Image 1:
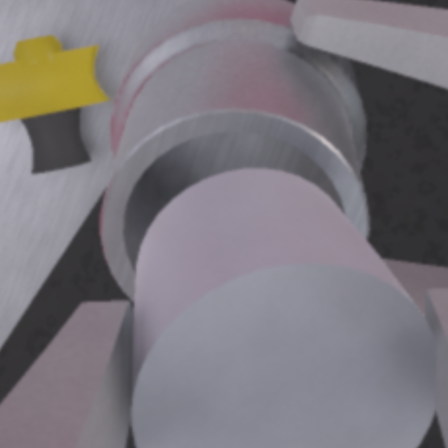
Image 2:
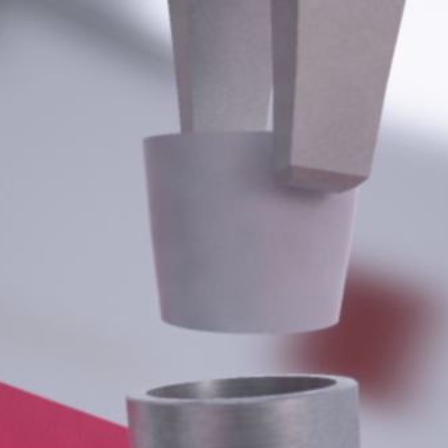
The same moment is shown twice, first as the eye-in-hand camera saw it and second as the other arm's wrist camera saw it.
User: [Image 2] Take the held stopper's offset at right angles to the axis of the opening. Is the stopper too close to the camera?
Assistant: Yes.

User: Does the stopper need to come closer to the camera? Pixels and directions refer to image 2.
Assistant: No.

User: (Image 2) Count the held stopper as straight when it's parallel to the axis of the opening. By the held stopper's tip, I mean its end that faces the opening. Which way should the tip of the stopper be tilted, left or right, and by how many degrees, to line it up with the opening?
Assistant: Right, 4 degrees

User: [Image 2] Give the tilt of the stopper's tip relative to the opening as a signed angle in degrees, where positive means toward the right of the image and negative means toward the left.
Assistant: -4°

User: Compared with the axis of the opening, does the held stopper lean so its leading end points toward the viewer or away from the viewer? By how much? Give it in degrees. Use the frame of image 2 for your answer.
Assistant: away, 10°

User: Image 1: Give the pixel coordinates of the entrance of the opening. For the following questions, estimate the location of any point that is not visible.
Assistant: (234, 233)

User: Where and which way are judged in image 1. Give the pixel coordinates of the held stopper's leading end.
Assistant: (246, 267)

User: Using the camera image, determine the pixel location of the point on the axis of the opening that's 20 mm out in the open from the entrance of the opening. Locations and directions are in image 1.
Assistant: (231, 312)

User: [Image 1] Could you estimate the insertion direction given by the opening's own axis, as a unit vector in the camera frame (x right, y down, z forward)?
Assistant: [0.00, -0.37, 0.93]

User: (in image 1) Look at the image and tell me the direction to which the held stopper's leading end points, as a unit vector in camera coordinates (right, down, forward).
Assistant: [-0.18, -0.35, 0.92]

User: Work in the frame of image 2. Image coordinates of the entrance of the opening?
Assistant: (241, 386)

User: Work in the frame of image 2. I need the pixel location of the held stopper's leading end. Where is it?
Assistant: (249, 317)

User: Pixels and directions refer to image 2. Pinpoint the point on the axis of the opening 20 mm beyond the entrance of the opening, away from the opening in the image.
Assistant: (234, 271)

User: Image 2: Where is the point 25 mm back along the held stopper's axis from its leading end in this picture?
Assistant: (252, 163)

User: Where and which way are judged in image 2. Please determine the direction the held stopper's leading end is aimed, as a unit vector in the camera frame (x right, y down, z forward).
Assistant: [-0.01, 0.96, 0.28]

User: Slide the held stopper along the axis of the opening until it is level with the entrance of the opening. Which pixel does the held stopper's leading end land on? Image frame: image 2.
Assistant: (253, 386)

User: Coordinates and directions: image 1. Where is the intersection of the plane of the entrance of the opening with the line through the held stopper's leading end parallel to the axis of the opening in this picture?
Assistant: (247, 223)
